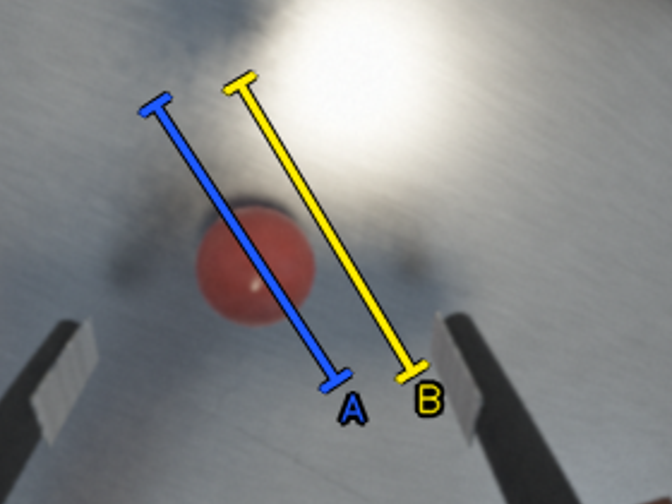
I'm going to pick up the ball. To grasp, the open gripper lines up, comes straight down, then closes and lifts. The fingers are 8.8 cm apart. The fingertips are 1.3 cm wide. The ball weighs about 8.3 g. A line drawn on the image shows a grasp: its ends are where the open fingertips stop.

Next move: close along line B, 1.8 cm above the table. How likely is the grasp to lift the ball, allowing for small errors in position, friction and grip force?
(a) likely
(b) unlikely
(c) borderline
b
